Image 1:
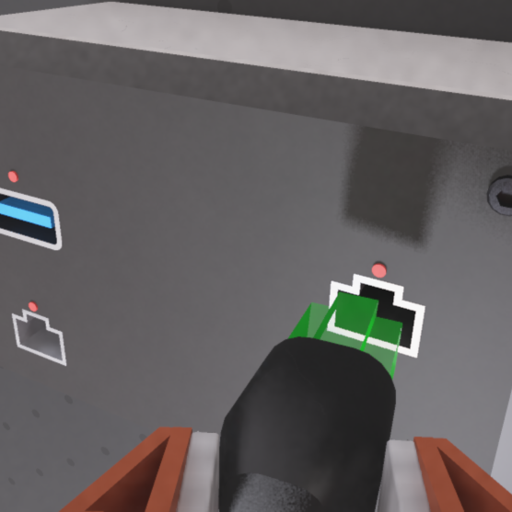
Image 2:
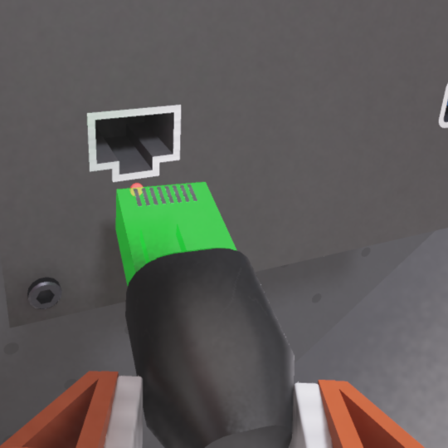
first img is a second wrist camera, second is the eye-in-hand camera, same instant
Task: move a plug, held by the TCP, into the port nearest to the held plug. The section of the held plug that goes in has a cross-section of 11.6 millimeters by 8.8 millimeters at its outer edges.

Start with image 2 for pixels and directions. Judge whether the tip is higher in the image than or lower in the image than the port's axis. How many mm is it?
5.0 mm lower
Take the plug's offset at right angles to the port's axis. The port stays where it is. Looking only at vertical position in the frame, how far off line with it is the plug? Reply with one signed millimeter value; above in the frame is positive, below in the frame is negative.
-5.0 mm
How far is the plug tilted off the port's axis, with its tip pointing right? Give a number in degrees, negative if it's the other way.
7
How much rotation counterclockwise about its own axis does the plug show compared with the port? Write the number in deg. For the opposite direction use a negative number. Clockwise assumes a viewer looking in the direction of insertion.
0
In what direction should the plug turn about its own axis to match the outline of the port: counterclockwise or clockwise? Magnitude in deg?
0 degrees
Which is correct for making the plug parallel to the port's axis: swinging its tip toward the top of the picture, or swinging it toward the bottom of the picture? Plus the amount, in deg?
10 degrees down
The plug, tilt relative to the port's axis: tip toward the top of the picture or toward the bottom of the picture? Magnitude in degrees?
10 degrees up
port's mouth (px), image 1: (373, 318)
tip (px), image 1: (353, 335)
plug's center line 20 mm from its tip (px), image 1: (314, 426)
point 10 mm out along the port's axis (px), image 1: (352, 359)
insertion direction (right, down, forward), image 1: [0.41, -0.34, 0.85]
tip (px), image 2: (160, 204)
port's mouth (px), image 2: (135, 137)
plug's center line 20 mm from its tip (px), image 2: (200, 328)
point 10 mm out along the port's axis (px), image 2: (157, 164)
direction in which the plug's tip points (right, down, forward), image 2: [-0.27, -0.55, 0.79]
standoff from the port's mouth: 11.5 mm
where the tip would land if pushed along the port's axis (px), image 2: (135, 169)
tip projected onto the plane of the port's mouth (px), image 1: (378, 290)
